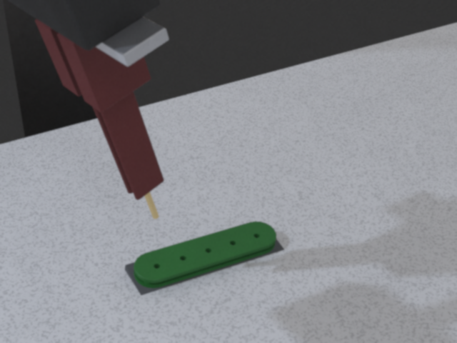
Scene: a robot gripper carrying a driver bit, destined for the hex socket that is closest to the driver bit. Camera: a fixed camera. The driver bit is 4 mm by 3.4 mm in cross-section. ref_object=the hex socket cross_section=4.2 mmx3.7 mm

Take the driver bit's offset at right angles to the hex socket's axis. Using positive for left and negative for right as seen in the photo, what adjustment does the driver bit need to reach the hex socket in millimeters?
-1.4 mm
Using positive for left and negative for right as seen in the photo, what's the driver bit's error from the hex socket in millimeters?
+1.4 mm
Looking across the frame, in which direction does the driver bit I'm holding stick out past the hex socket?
To the left.
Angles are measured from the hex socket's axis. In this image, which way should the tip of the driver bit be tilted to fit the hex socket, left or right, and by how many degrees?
Left, 15 degrees
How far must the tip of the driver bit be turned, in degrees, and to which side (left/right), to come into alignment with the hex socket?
15 degrees, left
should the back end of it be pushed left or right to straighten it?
right
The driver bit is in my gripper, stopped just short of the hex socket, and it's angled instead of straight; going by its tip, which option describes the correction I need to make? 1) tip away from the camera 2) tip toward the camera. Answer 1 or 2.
2
